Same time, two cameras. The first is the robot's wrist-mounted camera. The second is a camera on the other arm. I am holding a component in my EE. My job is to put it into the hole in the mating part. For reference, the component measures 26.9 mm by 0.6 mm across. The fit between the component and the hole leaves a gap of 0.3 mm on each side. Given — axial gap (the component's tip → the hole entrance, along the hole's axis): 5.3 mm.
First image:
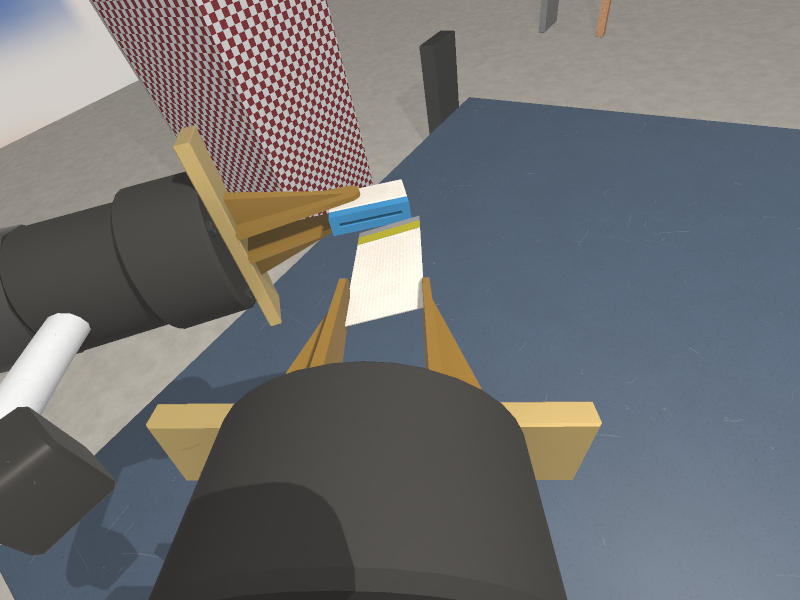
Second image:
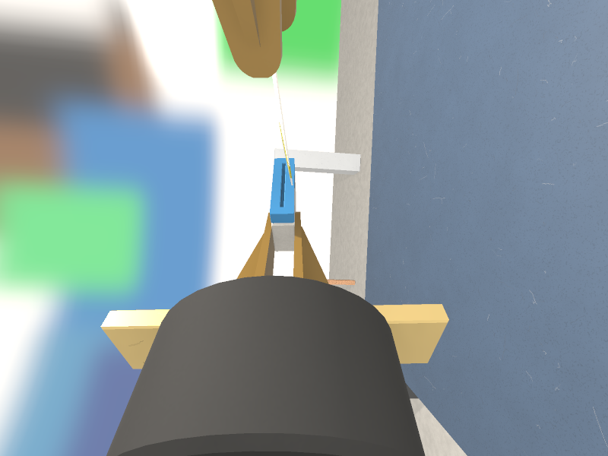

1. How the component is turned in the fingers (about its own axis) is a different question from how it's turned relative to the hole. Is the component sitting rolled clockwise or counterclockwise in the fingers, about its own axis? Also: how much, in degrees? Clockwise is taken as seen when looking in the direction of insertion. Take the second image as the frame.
Counterclockwise, 17°

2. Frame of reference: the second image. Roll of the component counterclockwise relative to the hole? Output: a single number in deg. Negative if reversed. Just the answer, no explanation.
9

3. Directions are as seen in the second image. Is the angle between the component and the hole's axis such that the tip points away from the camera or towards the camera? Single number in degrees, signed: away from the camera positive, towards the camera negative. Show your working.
If it were straight, the component would be seen about 55° from end-on
It's seen about 47° from end-on
Its back end leans 55 - 47 = 8° towards the camera, so its tip points away from the camera
Final answer: 8

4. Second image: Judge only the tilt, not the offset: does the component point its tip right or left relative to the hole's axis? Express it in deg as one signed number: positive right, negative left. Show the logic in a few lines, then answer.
Tip at (287, 161)
30 mm back along its center line: (277, 94)
If it were straight, that would be at (282, 87)
The difference has a component of 5.9 px left
At about 2.99 px/mm, that's 5.9 / 2.99 = 2.0 mm
Its back end leans asin(2.0 / 30) = 4° that way, so its tip points right
Final answer: 4

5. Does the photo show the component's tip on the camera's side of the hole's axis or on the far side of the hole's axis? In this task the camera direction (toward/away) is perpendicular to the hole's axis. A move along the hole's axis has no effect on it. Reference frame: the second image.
Far side

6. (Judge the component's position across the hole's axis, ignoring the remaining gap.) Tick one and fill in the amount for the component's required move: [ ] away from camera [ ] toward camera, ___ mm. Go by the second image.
Toward camera, 7.2 mm

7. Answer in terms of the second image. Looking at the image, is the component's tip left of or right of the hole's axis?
Right
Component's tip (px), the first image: (389, 225)
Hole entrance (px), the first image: (370, 219)
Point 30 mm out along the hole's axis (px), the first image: (376, 258)
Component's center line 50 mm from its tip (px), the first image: (384, 298)
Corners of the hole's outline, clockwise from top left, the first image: (339, 224), (401, 211), (401, 213), (340, 226)
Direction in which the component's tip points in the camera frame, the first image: [0.01, -0.63, 0.78]
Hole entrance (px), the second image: (283, 183)
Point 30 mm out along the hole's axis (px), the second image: (277, 113)
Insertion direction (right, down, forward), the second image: [0.01, 0.67, 0.74]
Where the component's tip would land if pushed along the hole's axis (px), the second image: (287, 172)
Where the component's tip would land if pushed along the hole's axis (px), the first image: (387, 219)

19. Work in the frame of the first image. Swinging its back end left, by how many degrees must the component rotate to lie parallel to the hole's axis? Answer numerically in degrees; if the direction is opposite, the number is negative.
-8

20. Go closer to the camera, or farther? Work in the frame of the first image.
Closer.
